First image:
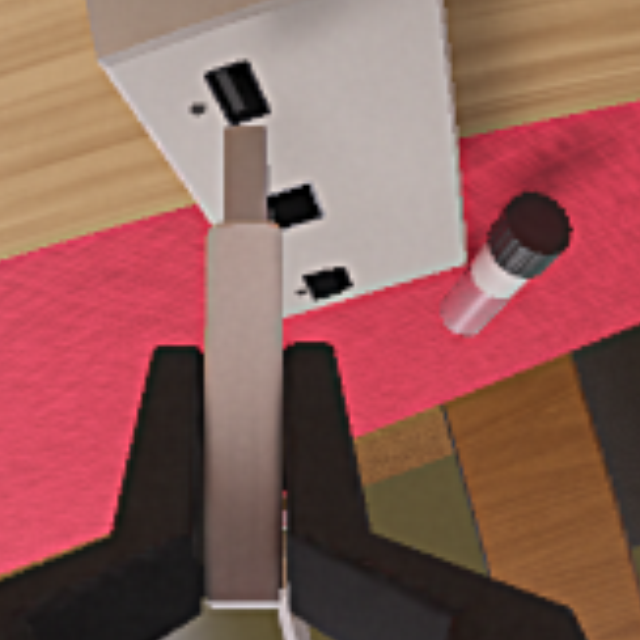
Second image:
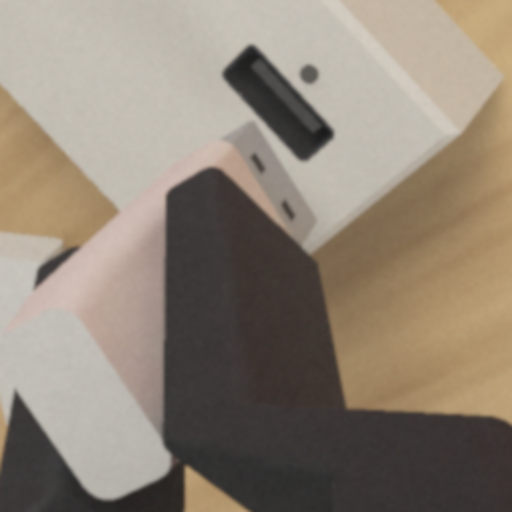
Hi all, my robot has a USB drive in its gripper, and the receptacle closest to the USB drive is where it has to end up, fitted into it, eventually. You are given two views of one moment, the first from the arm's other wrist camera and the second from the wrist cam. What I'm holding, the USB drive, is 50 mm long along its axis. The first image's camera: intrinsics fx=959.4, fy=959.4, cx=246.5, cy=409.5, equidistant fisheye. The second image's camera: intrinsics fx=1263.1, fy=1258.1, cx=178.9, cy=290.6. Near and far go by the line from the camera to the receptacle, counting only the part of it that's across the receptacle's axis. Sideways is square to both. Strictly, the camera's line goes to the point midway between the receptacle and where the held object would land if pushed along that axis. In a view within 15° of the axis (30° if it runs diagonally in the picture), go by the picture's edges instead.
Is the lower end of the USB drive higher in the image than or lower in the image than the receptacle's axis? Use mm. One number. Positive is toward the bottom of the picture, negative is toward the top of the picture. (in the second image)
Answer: 5
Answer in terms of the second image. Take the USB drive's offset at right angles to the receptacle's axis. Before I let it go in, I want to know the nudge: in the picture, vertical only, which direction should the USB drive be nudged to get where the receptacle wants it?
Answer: Up
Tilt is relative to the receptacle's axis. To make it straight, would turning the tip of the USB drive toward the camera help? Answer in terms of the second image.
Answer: Yes
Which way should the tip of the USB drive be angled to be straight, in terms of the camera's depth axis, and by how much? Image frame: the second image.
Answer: Toward the camera, 13°
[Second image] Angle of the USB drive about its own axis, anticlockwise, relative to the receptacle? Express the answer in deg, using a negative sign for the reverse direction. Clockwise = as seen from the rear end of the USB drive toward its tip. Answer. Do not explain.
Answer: -12
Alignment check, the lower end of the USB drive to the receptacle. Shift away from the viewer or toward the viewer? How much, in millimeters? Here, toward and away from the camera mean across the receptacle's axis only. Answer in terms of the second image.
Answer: 0 mm
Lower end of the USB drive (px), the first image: [247, 151]
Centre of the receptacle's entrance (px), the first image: [238, 94]
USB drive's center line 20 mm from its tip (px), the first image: [246, 318]
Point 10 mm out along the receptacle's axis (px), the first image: [257, 161]
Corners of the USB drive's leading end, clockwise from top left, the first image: [224, 124], [266, 124], [268, 176], [230, 177]
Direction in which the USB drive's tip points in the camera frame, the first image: [0.01, -0.97, 0.25]
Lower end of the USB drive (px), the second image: [267, 180]
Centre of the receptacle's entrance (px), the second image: [277, 103]
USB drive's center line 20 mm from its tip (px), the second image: [211, 248]
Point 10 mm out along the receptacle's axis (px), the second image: [237, 140]
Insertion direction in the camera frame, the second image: [0.46, -0.47, 0.75]
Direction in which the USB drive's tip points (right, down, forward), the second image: [0.30, -0.37, 0.88]
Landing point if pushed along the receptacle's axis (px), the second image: [311, 137]
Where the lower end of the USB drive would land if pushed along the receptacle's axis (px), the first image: [226, 73]
